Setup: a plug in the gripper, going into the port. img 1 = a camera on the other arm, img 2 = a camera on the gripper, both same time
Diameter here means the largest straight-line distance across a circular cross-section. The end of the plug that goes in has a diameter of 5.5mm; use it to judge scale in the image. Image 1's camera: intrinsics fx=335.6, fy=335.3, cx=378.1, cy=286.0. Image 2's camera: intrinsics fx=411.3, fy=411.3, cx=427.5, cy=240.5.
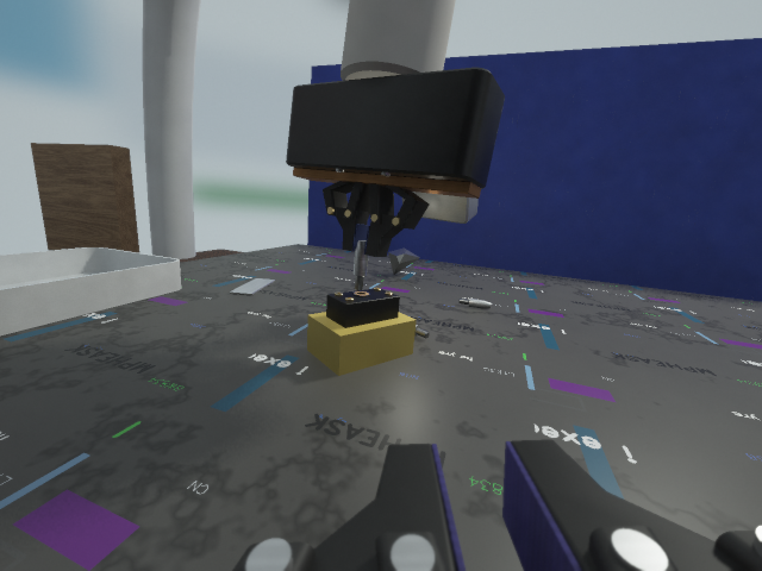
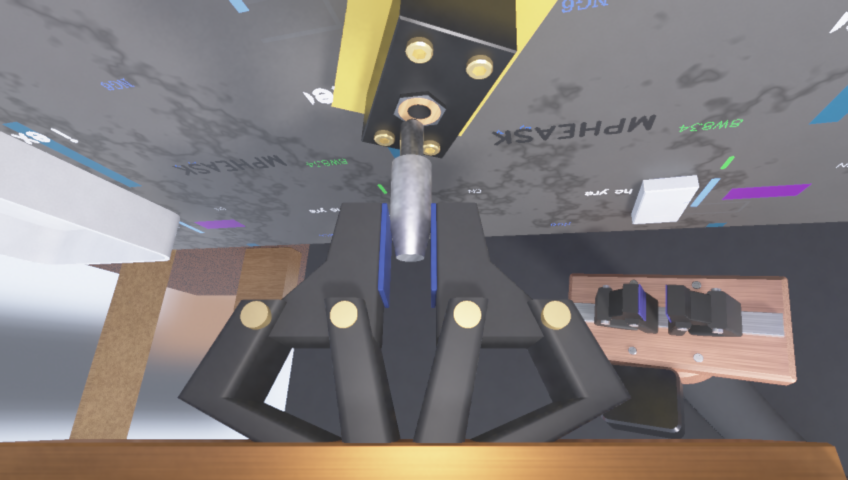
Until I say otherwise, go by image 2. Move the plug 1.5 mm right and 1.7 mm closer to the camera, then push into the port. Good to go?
No. Swing the plug's back end 3 deg left, pivoting on its tip. Then make that move, and guide it straight in.
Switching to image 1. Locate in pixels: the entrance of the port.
(361, 293)
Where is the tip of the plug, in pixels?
(358, 290)
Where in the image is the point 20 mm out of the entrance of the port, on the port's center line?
(363, 264)
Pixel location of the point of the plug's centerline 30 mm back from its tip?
(362, 245)
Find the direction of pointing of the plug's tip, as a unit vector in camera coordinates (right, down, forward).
[-0.11, 0.96, 0.28]
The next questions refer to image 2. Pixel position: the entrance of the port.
(419, 111)
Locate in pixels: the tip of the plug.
(412, 123)
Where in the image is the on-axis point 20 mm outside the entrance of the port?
(414, 188)
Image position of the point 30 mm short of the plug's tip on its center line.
(410, 243)
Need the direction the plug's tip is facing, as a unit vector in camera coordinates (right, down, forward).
[0.00, -0.95, 0.32]
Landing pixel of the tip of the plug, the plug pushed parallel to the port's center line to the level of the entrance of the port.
(412, 115)
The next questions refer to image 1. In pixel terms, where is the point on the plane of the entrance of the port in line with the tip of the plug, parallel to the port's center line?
(358, 293)
